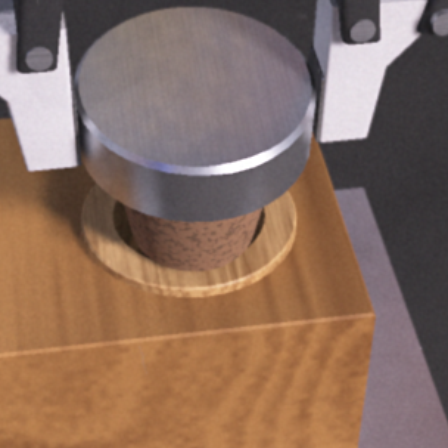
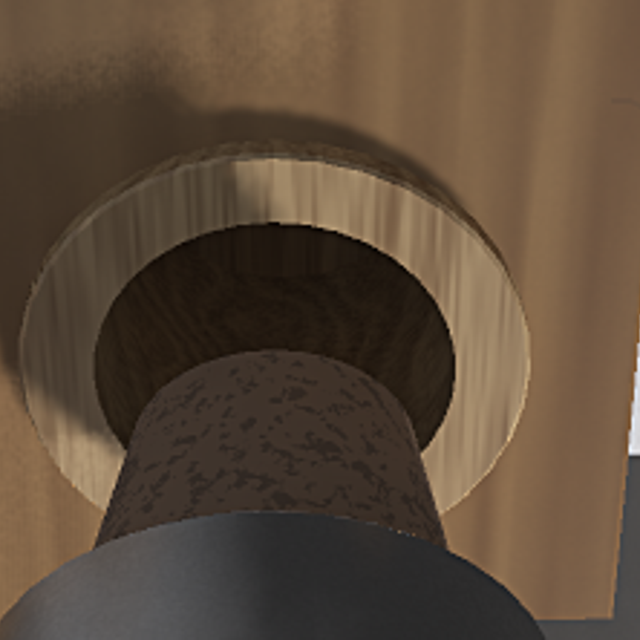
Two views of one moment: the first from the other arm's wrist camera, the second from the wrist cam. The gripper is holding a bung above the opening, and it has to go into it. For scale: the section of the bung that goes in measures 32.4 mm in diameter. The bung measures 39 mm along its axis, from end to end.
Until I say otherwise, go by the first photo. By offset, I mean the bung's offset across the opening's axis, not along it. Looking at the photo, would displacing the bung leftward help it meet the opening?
Yes
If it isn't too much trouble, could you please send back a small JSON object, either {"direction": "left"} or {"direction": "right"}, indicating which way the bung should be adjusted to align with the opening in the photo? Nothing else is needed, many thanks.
{"direction": "left"}
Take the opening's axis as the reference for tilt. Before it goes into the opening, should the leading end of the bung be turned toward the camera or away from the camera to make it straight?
toward
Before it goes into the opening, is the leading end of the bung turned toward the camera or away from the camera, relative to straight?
away
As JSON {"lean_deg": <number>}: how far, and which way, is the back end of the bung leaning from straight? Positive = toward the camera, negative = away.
{"lean_deg": 7}
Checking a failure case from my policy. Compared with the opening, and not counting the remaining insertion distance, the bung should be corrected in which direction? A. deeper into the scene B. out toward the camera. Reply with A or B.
A
